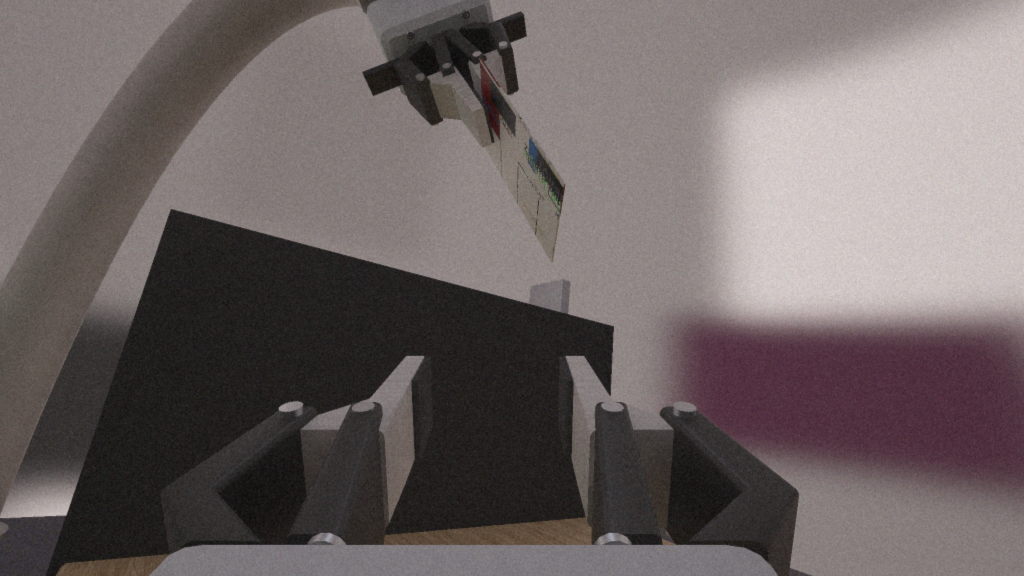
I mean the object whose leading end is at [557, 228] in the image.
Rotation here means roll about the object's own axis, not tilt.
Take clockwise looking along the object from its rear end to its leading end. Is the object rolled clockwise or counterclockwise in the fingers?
counterclockwise
